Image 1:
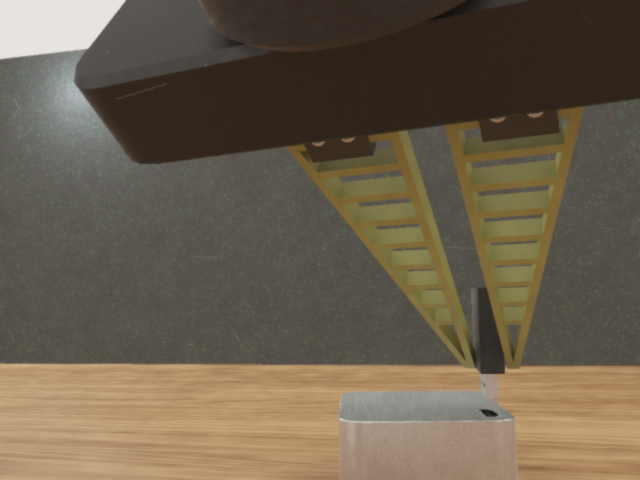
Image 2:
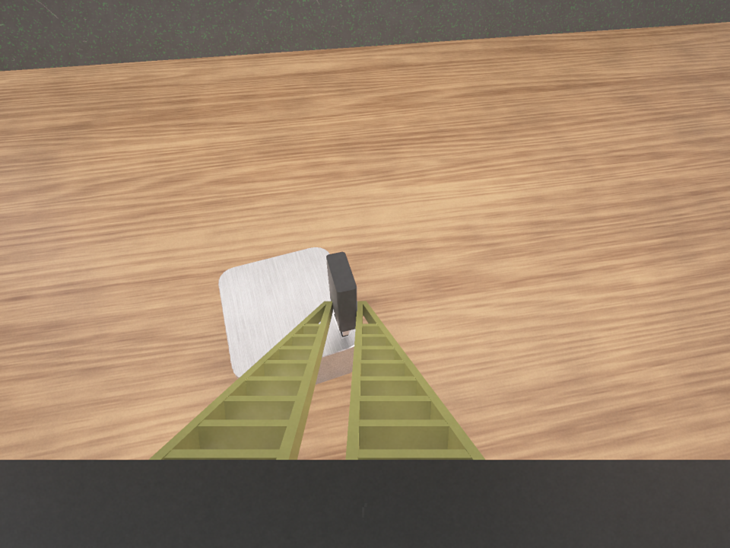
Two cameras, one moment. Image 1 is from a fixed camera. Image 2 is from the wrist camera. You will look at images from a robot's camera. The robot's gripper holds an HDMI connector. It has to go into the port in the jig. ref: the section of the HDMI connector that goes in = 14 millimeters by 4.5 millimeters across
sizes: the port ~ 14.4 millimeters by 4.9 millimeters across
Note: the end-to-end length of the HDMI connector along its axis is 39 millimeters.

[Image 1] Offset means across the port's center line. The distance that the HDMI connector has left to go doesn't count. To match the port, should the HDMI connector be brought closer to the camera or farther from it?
Farther
